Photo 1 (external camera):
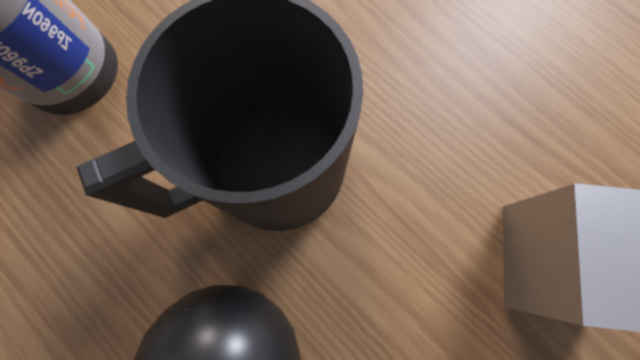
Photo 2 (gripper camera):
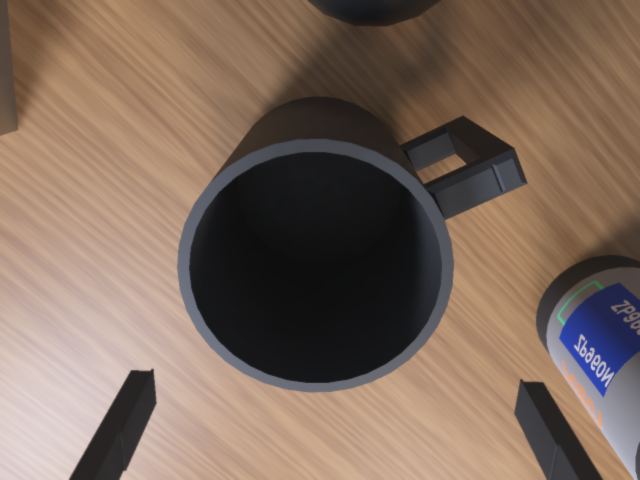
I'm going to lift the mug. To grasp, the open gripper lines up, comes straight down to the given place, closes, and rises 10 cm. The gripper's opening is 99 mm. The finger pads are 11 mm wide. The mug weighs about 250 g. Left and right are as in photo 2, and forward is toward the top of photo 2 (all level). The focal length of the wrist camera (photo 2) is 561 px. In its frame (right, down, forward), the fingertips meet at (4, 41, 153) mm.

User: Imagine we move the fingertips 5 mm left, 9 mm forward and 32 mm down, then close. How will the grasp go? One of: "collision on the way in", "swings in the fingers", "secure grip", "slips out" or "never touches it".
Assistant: secure grip

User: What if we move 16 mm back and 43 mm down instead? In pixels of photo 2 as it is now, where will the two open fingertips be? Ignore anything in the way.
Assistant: (194, 350) and (472, 358)

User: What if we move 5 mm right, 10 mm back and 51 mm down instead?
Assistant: (211, 325) and (482, 333)

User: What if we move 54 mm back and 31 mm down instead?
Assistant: (195, 463) and (471, 470)

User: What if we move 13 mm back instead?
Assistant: (160, 424) and (511, 435)

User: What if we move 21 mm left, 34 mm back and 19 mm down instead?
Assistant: (117, 439) and (419, 448)

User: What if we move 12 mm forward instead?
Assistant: (150, 347) and (522, 358)

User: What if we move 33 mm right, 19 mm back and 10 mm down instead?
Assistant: (279, 419) and (608, 429)

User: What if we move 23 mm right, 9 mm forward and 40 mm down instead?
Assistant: (253, 293) and (550, 301)
